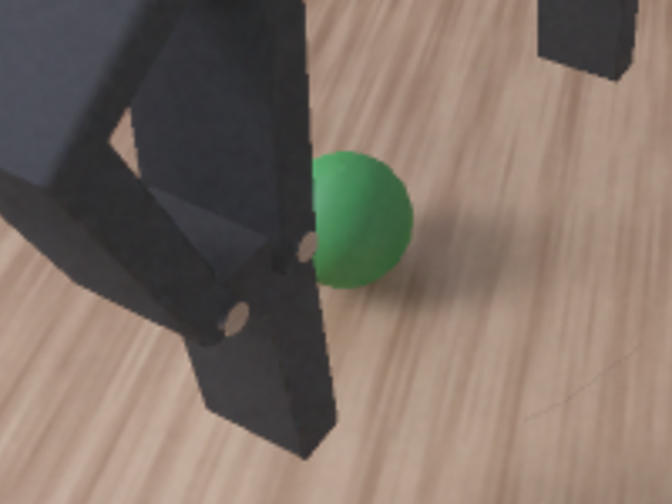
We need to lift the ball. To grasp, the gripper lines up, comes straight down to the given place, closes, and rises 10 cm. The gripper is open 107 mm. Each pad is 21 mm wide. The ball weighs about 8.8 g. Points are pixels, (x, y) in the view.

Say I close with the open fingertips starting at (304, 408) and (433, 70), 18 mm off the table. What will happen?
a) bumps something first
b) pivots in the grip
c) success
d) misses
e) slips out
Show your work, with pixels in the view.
Way in: clear.
The fingers overlap it by 12 mm from their tips.
Width at the pads: 29 mm
Once gripped, the pads press on it about 10° from head-on.
Weight: about 8.8 g
Center of mass: (345, 219), 6 mm horizontally from the middle of where it's gripped
The pads can hold that.
Answer: c
